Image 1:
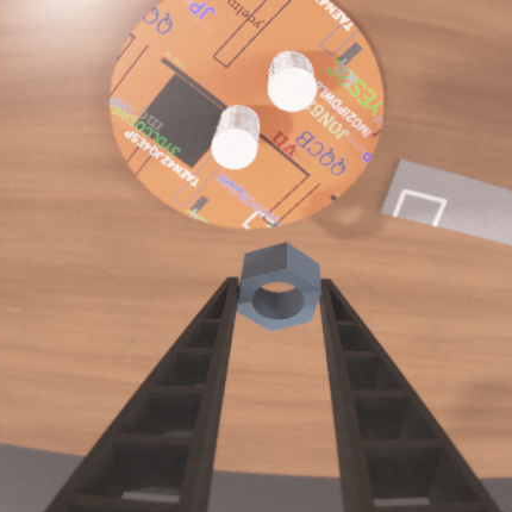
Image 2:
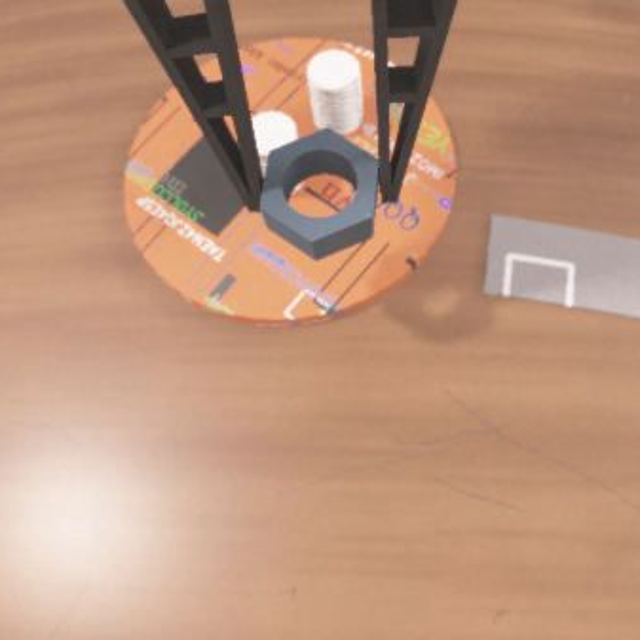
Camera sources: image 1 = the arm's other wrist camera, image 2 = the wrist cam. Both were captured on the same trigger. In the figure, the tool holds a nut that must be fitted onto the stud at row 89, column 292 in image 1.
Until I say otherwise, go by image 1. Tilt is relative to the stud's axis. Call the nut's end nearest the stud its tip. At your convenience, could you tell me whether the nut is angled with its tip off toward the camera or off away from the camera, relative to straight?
Toward
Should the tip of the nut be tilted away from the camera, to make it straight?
Yes
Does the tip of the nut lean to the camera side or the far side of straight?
It leans to the camera side, by 4.7°.
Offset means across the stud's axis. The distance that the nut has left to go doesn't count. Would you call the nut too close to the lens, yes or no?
No
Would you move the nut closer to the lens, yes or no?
Yes
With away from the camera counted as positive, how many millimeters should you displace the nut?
-44 mm
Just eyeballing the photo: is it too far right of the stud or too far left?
It's too far left.
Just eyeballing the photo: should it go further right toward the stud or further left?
It should go further right.
